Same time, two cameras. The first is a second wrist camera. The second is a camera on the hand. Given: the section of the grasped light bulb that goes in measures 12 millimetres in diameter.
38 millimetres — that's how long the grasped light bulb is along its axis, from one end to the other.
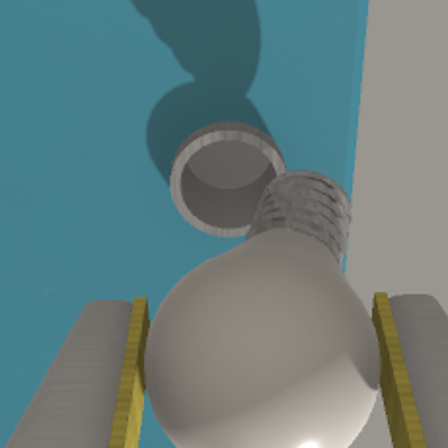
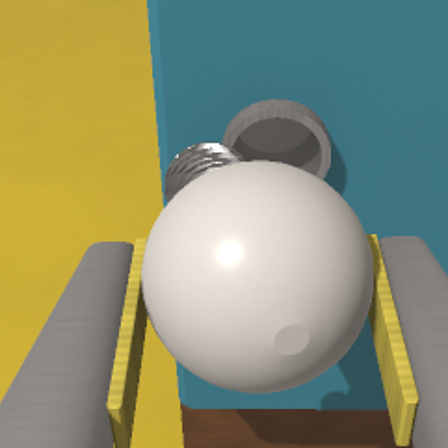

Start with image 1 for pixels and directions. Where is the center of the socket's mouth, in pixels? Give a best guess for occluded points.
(229, 186)
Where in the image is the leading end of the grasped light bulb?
(306, 206)
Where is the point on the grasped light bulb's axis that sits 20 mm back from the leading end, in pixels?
(274, 319)
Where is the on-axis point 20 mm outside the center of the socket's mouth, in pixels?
(230, 266)
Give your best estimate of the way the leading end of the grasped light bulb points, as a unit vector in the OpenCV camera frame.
[0.22, -0.71, 0.67]
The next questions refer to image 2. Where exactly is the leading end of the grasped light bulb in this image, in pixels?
(206, 181)
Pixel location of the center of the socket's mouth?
(276, 158)
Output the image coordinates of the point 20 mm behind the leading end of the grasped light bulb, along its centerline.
(242, 248)
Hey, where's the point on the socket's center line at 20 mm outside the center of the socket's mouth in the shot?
(281, 245)
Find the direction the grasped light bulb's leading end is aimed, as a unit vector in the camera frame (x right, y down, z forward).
[-0.25, -0.46, 0.85]
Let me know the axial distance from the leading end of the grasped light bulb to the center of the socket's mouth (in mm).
6
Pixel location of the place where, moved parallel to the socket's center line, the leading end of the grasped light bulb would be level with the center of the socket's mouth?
(207, 157)
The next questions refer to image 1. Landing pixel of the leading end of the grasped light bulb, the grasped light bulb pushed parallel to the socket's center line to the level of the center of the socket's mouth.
(302, 185)
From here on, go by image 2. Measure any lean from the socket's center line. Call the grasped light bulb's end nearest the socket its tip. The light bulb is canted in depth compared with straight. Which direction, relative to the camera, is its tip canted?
Away from the camera
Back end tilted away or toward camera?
toward
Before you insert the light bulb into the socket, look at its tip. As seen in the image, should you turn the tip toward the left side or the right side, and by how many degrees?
The right side, 14 degrees
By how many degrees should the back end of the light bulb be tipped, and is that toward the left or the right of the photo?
14°, toward the left.
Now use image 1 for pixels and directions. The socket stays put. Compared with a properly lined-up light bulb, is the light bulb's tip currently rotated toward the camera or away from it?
The tip is rotated 9° toward the camera.
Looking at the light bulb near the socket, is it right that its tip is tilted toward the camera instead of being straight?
Yes
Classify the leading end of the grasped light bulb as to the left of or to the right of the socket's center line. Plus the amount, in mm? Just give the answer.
10 mm right
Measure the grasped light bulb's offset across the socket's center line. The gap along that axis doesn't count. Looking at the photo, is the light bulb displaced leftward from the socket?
No
